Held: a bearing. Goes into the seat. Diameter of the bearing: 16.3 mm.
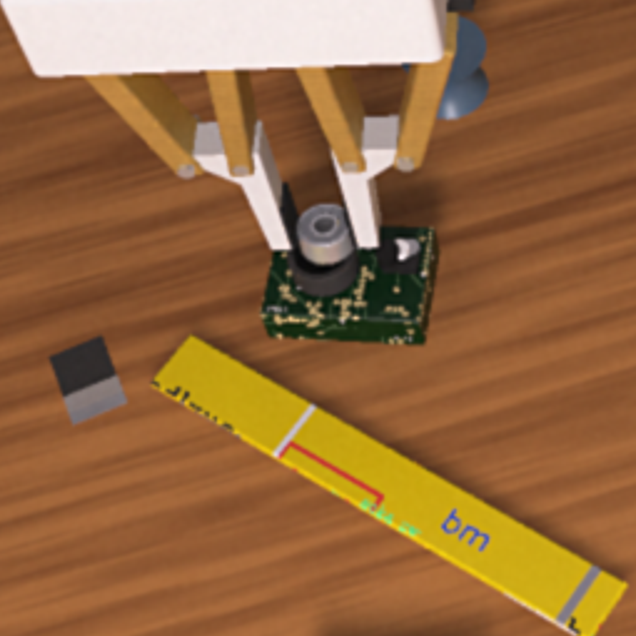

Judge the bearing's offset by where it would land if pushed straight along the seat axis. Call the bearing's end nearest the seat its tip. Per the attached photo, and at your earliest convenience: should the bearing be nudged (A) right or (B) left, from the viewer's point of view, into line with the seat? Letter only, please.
B
